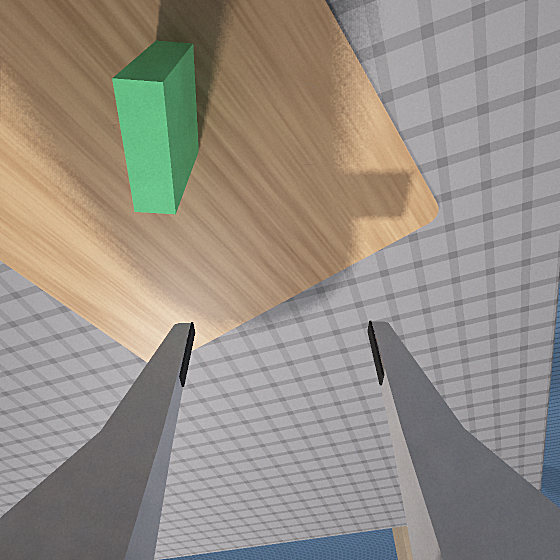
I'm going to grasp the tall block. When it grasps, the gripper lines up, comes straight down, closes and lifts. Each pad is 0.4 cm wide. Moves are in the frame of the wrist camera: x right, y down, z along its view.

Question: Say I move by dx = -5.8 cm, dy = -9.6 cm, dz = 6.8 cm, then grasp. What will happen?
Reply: It's held firmly, and lifts cleanly.

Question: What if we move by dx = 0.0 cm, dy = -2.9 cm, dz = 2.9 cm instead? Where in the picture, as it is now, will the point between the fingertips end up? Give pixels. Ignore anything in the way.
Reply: (280, 232)

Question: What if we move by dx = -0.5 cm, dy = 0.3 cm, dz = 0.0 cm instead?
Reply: (264, 336)

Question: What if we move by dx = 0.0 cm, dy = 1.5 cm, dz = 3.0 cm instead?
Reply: (281, 359)

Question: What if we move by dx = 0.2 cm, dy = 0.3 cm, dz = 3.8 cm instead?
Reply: (286, 322)
